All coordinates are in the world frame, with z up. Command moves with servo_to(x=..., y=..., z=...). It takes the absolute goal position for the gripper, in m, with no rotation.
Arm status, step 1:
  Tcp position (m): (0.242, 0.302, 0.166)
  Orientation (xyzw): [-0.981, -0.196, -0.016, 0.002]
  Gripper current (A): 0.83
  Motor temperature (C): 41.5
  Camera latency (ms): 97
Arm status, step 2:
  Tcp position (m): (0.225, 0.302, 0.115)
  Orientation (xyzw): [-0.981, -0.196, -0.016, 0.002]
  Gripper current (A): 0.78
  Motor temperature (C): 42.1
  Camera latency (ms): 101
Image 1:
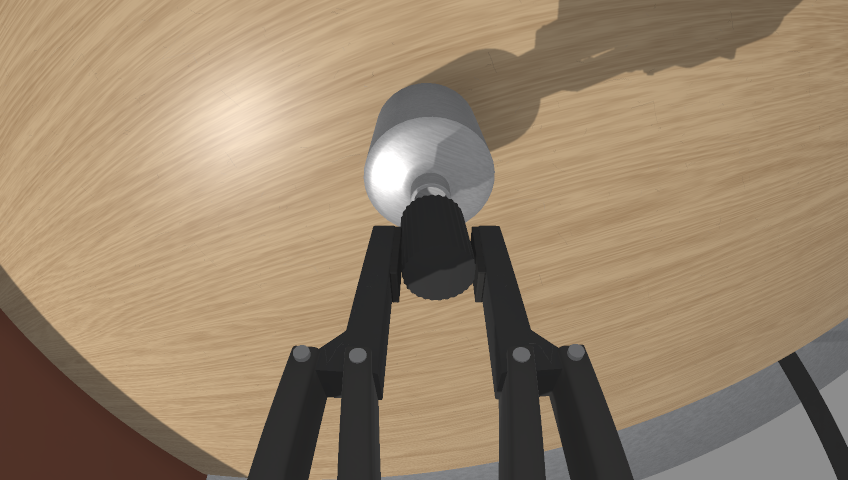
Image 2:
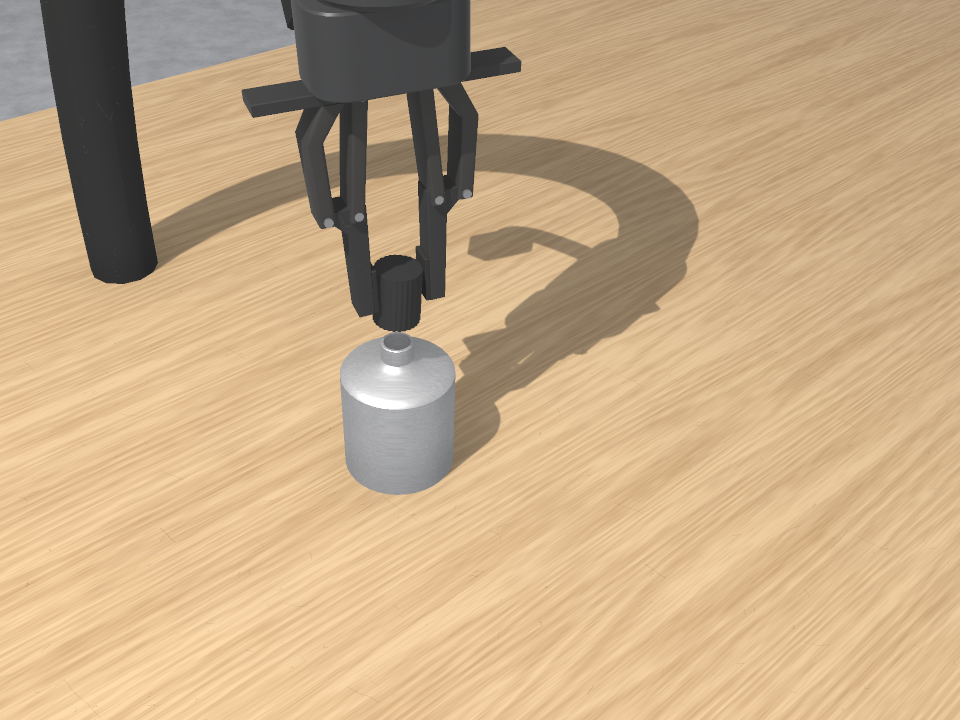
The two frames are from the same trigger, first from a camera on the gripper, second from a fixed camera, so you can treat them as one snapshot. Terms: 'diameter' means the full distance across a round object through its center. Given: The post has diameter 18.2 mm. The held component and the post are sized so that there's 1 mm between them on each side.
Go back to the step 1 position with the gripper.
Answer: servo_to(x=0.242, y=0.302, z=0.166)
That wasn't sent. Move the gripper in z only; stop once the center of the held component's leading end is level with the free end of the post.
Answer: servo_to(x=0.225, y=0.302, z=0.099)
